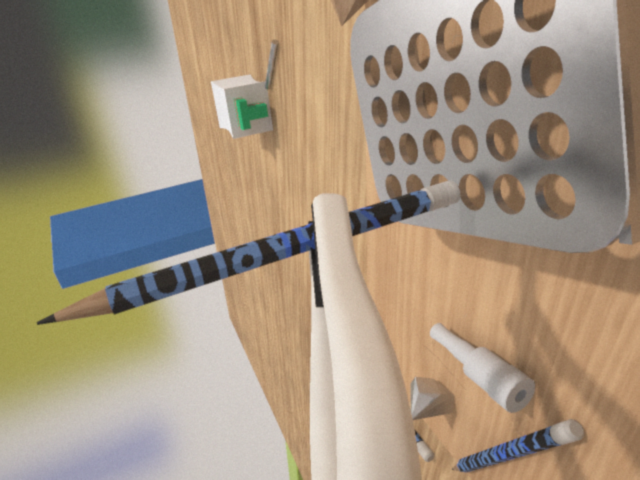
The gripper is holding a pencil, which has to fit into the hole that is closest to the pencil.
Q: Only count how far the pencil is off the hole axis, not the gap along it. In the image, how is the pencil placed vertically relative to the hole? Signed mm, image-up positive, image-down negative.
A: +2.0 mm
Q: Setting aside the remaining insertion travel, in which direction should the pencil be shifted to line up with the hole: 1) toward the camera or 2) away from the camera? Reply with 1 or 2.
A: 1
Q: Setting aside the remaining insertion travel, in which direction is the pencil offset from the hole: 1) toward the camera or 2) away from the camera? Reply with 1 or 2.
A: 2
